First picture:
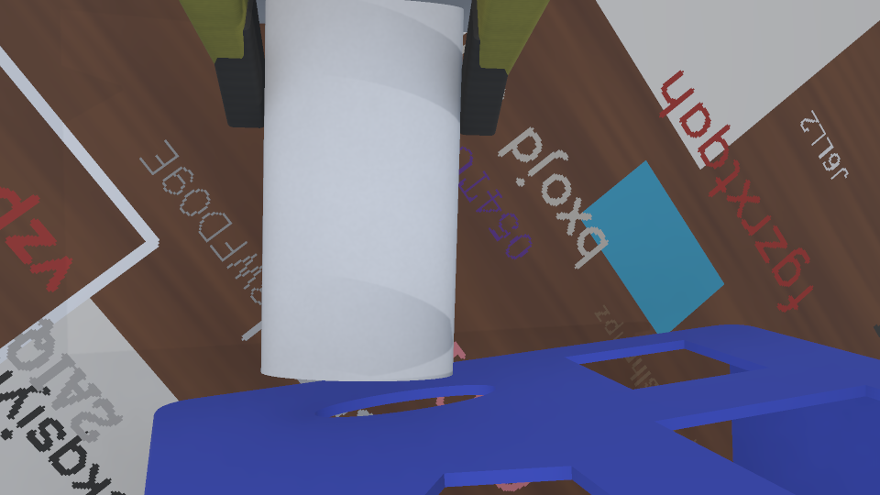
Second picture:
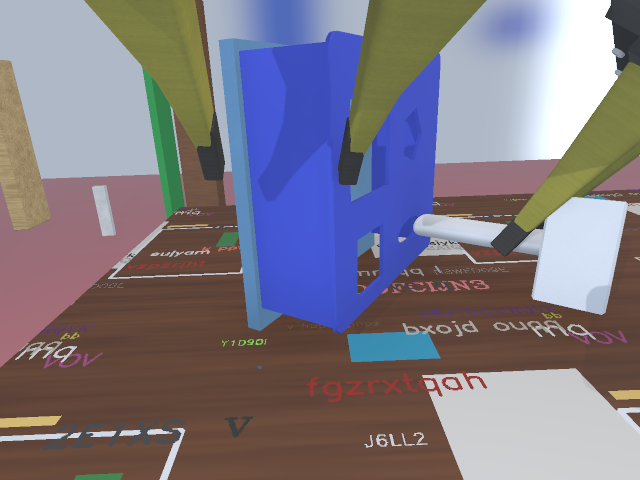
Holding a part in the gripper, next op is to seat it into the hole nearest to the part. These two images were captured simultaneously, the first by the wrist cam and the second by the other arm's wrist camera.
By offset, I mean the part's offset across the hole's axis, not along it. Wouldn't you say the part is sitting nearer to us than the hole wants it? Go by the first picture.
Yes
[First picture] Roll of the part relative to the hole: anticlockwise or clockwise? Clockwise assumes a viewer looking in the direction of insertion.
Clockwise
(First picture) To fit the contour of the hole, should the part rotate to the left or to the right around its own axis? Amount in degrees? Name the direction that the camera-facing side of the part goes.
Right, 12°
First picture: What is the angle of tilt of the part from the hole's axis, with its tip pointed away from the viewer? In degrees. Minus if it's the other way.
-1
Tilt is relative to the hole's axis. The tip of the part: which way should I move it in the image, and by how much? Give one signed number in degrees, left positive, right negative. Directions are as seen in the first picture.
-6°
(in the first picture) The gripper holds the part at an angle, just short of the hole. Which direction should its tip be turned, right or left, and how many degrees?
Right, 6 degrees
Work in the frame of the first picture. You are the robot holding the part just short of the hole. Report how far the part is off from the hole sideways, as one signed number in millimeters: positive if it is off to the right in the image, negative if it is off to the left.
-8.3 mm
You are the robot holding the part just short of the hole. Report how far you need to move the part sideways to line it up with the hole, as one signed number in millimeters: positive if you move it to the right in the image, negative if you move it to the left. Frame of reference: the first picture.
+8.3 mm
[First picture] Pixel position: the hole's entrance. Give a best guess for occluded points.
[407, 400]
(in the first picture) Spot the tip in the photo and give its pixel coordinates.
[357, 372]
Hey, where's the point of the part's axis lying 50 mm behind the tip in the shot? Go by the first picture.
[363, 78]
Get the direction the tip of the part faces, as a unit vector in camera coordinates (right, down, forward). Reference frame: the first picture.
[-0.03, 1.00, 0.08]
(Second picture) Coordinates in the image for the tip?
[425, 224]
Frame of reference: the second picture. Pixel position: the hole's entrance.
[409, 229]
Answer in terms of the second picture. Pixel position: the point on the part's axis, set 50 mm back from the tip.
[521, 239]
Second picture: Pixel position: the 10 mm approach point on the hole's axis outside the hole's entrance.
[426, 231]
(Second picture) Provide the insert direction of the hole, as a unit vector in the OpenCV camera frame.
[-0.86, -0.14, 0.50]
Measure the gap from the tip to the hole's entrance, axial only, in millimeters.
6.3 mm
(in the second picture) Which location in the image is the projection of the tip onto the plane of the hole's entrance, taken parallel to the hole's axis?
[414, 223]
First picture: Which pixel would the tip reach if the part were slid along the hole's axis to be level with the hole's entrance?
[360, 408]
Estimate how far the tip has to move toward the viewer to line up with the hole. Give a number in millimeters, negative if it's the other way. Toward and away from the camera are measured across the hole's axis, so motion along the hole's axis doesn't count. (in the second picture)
7.9
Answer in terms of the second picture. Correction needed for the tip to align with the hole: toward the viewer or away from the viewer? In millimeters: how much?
Toward, 7.9 mm
